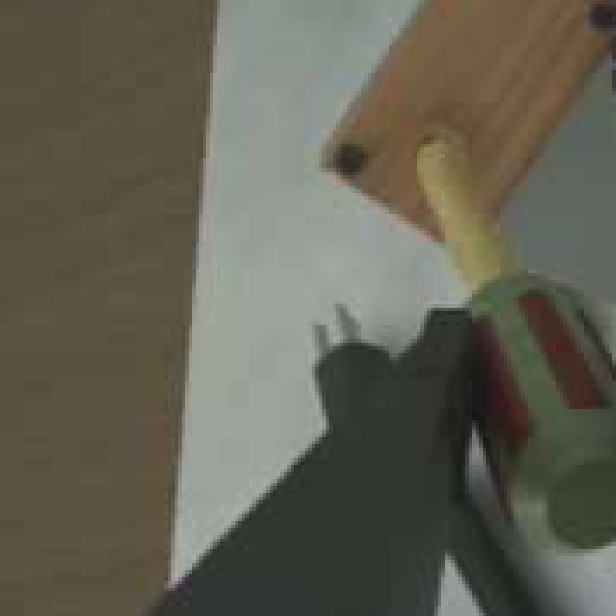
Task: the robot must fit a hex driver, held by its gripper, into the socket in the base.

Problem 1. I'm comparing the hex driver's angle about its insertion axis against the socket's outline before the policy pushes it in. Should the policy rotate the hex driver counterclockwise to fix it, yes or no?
No.

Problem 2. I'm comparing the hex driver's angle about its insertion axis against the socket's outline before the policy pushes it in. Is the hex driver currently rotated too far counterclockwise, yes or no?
Yes.

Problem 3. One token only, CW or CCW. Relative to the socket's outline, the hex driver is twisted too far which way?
CCW

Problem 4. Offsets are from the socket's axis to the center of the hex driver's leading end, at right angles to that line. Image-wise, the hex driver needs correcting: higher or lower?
Lower

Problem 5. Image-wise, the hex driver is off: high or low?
High

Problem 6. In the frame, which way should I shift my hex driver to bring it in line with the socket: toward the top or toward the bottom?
bottom

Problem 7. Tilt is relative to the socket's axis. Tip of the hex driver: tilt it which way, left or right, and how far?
11° to the right

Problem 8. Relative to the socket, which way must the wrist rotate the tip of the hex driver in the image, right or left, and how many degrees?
Right, 11 degrees

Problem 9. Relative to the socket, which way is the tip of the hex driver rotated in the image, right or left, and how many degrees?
Left, 11 degrees

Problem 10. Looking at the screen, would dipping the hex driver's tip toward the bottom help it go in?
Yes

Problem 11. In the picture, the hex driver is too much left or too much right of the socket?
Too much right

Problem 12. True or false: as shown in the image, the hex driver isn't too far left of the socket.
True
